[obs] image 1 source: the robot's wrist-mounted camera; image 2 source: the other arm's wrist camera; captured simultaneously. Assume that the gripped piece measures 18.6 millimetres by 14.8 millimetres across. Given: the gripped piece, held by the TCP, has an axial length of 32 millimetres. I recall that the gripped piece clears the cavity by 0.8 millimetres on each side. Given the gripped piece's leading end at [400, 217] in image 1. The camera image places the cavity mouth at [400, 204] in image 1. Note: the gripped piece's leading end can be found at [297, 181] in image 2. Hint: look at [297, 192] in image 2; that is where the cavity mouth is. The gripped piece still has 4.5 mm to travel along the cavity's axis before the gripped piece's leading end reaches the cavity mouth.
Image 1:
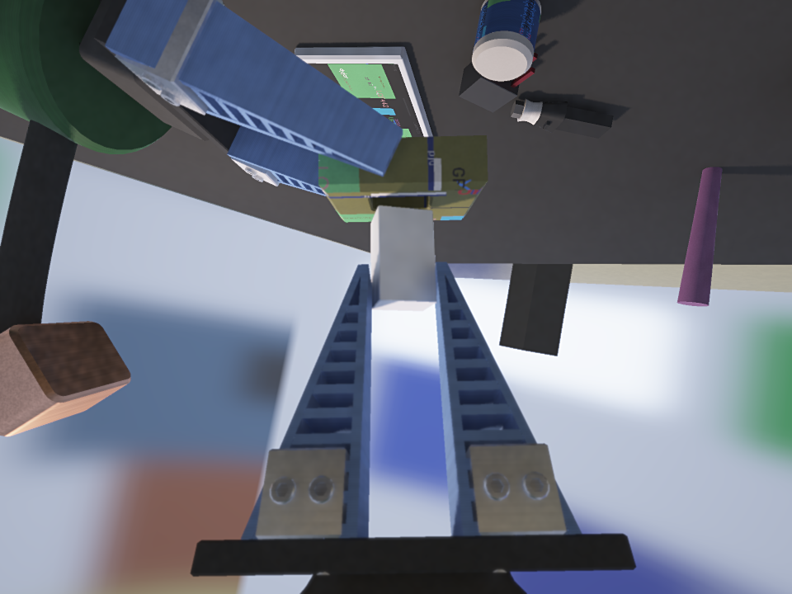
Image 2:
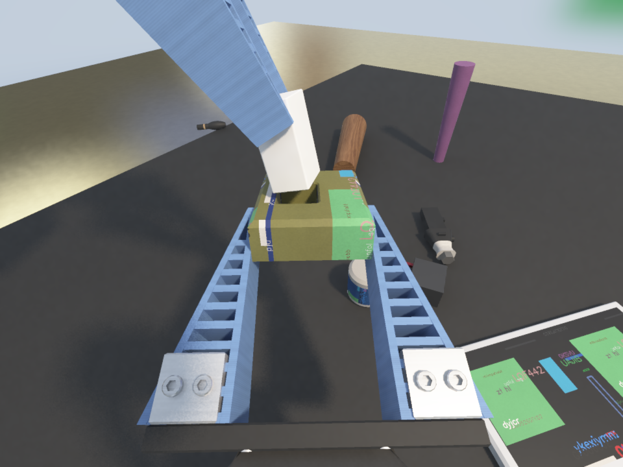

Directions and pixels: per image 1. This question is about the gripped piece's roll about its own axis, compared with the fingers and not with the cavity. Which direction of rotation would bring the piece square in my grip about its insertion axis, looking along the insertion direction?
Counterclockwise
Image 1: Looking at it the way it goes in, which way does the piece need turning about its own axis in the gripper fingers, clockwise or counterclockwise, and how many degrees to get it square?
15.1° counterclockwise
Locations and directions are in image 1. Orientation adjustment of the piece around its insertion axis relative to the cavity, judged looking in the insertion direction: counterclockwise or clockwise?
counterclockwise
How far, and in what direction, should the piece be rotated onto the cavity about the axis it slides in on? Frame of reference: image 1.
15.1 degrees counterclockwise
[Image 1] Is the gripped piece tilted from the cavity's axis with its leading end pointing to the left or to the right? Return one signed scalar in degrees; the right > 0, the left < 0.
-0.6
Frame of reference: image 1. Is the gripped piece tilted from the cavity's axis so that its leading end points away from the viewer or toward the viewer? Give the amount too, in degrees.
Away, 11.7°
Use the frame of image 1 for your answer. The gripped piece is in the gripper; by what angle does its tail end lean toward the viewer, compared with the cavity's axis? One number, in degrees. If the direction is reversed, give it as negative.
+11.7
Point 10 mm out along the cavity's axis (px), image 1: [401, 233]
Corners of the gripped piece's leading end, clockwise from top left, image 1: [378, 204], [433, 209], [420, 227], [370, 223]
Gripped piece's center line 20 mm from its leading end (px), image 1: [402, 272]
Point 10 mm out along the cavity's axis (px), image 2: [296, 168]
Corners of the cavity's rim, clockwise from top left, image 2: [279, 183], [317, 182], [318, 202], [275, 203]
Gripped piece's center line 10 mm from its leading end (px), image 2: [291, 157]
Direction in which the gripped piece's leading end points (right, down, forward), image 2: [0.22, 0.84, 0.50]
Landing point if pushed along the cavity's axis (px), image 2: [297, 192]
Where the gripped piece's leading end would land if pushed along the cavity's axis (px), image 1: [400, 204]
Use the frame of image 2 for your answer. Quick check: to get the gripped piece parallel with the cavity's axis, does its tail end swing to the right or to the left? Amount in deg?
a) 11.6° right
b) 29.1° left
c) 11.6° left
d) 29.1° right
a
